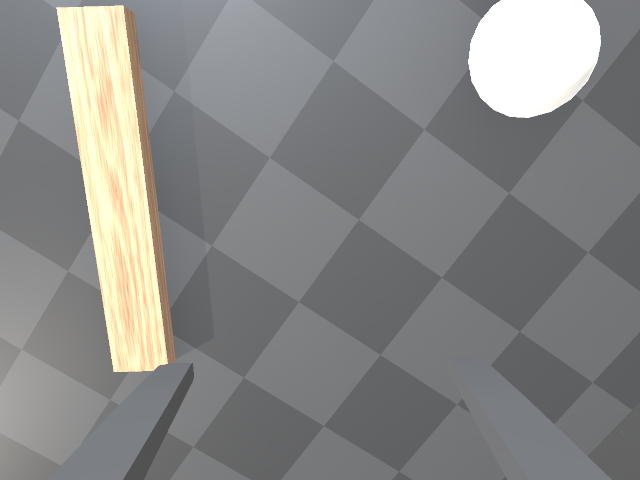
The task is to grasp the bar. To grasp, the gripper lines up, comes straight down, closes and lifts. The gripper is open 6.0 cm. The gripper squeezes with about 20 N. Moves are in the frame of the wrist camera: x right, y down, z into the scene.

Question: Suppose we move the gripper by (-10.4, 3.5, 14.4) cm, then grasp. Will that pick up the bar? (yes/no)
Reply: yes

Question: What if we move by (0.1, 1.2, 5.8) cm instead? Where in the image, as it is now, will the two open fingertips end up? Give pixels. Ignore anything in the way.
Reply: (241, 355) and (402, 351)

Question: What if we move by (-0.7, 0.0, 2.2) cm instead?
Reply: (193, 346) and (402, 341)
